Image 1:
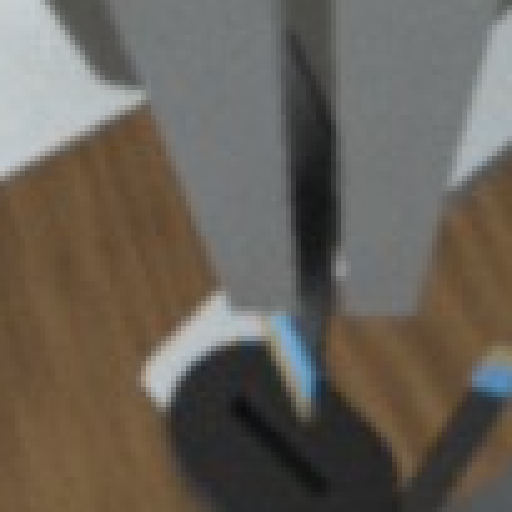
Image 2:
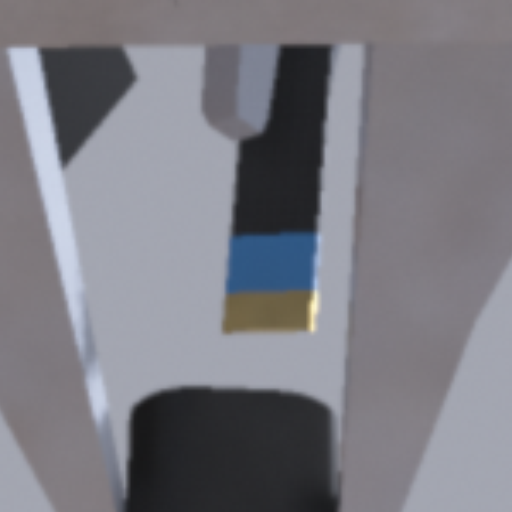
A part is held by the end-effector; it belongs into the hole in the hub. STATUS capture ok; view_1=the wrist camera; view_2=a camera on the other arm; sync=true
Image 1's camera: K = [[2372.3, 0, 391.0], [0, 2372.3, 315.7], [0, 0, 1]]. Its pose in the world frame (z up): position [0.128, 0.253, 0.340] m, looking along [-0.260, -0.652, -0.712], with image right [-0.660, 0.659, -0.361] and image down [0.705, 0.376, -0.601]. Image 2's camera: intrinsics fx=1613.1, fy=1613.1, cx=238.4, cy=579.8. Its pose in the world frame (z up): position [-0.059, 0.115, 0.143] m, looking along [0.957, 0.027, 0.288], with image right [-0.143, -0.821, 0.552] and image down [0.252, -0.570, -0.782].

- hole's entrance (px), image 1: (282, 444)
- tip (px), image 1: (288, 370)
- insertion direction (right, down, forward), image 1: [0.00, 0.26, 0.97]
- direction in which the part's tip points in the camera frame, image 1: [-0.08, 0.40, 0.92]
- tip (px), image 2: (267, 331)
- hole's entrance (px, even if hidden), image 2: (238, 413)
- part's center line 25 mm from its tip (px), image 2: (285, 98)
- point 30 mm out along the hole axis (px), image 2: (243, 156)
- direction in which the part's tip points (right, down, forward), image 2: [-0.08, 0.98, -0.17]
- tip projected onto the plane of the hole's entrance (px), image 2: (266, 399)
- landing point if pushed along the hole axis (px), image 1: (291, 392)
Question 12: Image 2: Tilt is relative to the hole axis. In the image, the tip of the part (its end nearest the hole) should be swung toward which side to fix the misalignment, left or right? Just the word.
right
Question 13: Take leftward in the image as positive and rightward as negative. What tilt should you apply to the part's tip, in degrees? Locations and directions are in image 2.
-4°
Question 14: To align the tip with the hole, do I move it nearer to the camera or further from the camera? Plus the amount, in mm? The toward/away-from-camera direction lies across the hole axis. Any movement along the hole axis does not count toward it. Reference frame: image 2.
further, 3.3 mm
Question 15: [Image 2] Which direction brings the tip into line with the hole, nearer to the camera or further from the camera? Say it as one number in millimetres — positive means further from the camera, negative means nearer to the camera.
3.3
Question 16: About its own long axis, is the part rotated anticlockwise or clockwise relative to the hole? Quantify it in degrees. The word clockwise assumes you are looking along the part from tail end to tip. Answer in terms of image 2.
clockwise, 21°
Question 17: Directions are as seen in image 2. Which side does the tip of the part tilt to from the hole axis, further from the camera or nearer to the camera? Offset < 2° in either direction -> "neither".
further
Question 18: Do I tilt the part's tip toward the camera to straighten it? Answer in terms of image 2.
Yes.
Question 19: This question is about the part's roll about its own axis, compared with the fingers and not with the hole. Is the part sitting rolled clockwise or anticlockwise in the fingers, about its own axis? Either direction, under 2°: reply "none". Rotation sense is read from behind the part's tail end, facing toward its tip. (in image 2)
anticlockwise
